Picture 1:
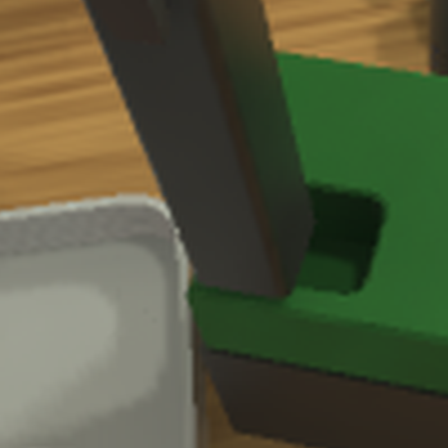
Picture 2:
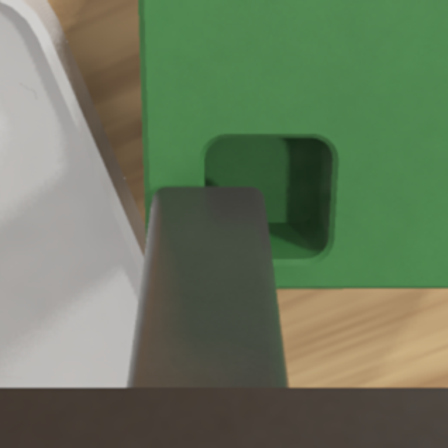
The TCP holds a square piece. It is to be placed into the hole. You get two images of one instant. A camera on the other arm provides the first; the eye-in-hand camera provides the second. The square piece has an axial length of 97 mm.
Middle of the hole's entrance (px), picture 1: (318, 236)
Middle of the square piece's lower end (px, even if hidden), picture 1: (256, 249)
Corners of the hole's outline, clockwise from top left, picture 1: (279, 179), (388, 197), (359, 296), (246, 275)
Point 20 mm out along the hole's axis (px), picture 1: (306, 184)
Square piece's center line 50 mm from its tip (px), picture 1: (210, 107)
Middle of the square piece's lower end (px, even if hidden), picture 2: (208, 238)
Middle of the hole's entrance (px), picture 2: (267, 201)
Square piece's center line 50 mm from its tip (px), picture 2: (208, 358)
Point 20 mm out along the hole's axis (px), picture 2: (273, 239)
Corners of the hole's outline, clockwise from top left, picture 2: (204, 139), (334, 138), (328, 260), (204, 261)
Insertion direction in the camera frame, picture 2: [0.00, -0.48, 0.88]
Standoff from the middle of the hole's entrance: 0.2 cm
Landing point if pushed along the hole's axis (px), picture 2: (208, 234)
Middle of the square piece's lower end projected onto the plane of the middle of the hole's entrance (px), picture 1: (257, 254)
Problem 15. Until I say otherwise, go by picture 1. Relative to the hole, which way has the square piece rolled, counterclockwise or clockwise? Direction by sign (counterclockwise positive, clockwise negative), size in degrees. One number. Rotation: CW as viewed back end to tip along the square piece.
0
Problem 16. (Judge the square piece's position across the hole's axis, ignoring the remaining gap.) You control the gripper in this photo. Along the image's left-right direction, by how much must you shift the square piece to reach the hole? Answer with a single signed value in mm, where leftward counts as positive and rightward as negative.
-13 mm
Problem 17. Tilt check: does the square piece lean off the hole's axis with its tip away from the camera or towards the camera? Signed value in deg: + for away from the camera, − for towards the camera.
0
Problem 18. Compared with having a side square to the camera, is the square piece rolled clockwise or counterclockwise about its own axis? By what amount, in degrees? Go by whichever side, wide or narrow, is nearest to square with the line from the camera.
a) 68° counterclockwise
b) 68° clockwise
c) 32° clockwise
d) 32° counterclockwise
c
